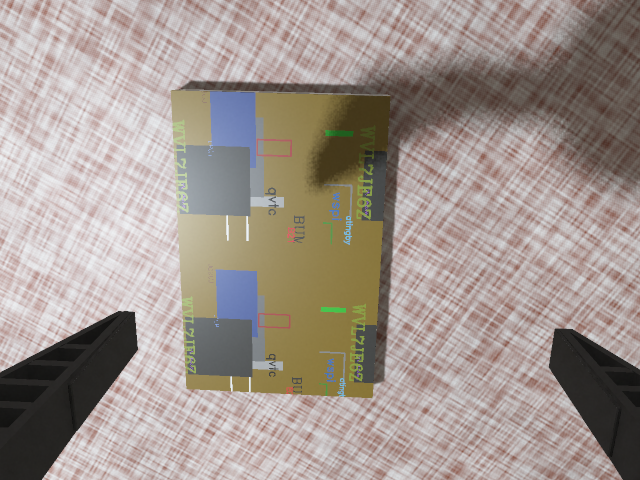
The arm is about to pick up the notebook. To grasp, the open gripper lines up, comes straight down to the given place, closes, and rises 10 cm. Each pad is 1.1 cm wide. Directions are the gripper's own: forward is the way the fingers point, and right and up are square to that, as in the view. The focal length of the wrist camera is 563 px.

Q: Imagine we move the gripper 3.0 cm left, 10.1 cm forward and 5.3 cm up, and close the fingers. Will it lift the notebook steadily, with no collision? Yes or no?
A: Yes

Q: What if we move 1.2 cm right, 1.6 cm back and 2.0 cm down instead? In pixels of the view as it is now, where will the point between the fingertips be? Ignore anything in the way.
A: [384, 443]

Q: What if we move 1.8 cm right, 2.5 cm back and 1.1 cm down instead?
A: [418, 436]

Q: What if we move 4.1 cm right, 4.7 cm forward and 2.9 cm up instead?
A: [471, 196]
